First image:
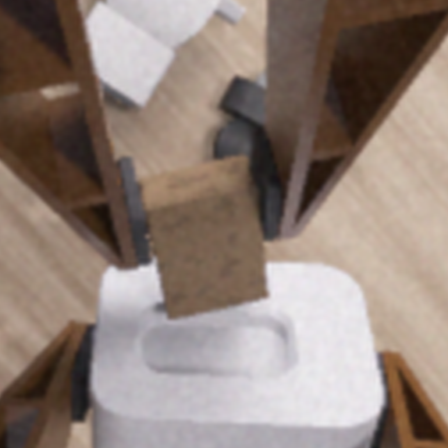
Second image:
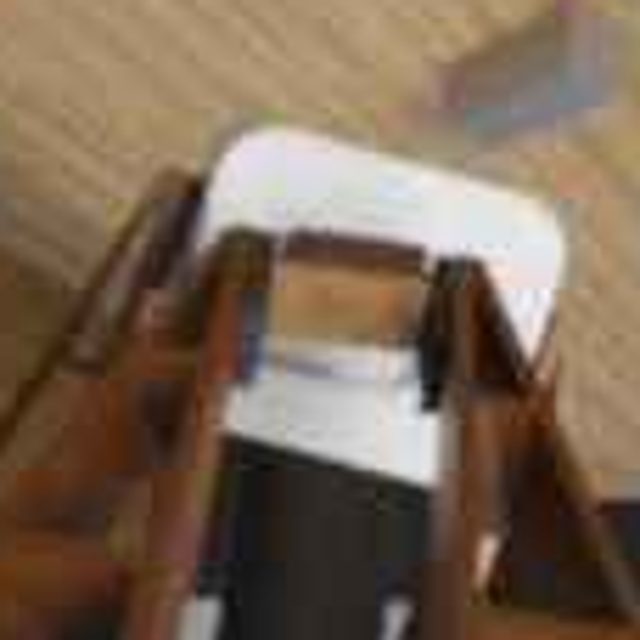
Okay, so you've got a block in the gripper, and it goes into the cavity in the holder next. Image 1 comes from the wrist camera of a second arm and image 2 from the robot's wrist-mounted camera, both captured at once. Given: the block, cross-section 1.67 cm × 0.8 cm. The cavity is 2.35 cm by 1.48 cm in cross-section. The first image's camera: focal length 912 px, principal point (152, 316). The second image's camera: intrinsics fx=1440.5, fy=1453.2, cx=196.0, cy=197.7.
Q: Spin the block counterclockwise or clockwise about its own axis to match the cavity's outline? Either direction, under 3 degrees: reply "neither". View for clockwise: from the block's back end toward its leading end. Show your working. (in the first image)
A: Across its leading end, its midline runs from (168, 306) to (262, 285)
Matched to the cavity, that would run from (168, 301) to (263, 291)
So it's rolled about 10° counterclockwise
So: Clockwise

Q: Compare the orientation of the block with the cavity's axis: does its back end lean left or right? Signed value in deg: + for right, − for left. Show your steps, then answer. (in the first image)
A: Leading end at (215, 296)
20 mm back along its center line: (198, 197)
If it were straight, that would be at (225, 193)
The difference has a component of 26.3 px left
At about 6.78 px/mm, that's 26.3 / 6.78 = 3.9 mm
Its back end leans asin(3.9 / 20) = 11° that way, so its leading end points right
So: -11

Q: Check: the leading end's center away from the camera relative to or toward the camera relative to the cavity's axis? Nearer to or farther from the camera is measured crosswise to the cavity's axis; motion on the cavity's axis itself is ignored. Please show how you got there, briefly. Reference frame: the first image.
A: The first image: leading end at (215, 296), cavity at (216, 338)
The second image: leading end at (356, 267), cavity at (337, 317)
Let g be the gap along the axis, d the offset away from the first image's camera, and s the offset to the right in the first image
s ≈ -0.8 mm
In the first image it looks 6.8 mm out along the axis: 0.73 g + 0.68 d = 6.8
In the second image it looks -4.1 mm out along the axis: 0.27 g - 0.6 d + 0.75 s = -4.1
Solving: g = 2.7 mm, d = 7.1 mm
So: Away

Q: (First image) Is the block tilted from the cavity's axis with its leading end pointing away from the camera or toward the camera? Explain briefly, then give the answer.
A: If it were straight, the block would be seen about 50° from end-on
It's seen about 48° from end-on
Its back end leans 50 - 48 = 2° toward the camera, so its leading end points away from the camera
So: Away

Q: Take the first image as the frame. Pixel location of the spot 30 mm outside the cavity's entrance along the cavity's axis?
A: (232, 178)

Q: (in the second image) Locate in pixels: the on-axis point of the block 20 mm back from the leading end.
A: (346, 301)

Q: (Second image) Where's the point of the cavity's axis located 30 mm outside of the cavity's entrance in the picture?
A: (378, 387)

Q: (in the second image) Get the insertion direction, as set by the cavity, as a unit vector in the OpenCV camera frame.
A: [-0.04, -0.15, 0.99]

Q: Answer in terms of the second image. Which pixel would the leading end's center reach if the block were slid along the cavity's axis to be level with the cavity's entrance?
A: (352, 262)

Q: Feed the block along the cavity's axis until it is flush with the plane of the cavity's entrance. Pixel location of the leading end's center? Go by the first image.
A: (214, 309)

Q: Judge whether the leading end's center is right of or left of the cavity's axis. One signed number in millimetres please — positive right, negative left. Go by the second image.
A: 1.7

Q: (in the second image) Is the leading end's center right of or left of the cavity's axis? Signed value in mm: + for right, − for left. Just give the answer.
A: 1.7
